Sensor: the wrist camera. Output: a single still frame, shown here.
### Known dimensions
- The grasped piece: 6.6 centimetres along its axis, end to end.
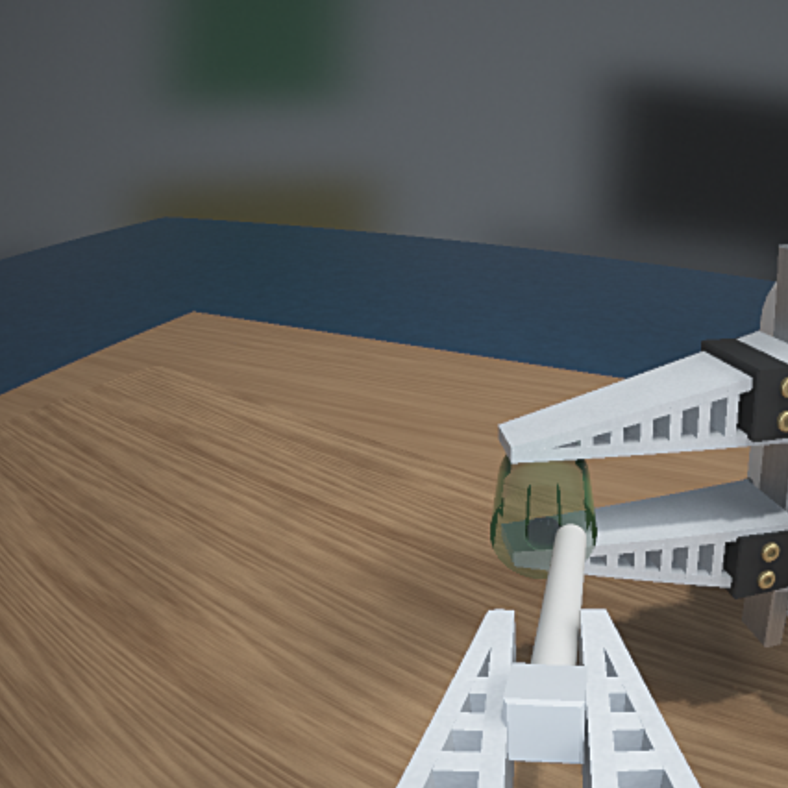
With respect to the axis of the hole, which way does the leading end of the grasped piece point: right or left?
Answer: Right
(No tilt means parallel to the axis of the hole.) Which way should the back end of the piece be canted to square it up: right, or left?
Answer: It should be canted right.
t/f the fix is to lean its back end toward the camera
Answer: false
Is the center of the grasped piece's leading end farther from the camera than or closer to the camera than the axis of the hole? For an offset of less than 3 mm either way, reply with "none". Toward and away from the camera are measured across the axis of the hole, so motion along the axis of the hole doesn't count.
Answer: none
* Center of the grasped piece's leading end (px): (570, 539)
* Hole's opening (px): (543, 534)
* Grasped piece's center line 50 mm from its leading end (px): (553, 666)
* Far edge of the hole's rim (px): (544, 550)
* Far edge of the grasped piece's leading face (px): (571, 553)
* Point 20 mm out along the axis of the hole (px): (543, 586)
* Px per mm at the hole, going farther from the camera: 4.3
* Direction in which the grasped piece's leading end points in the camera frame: [0.07, -0.14, 0.99]
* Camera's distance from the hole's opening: 15.0 cm
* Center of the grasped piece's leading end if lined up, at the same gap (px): (543, 538)
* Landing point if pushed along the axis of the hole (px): (570, 534)
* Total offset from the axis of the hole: 5.5 mm
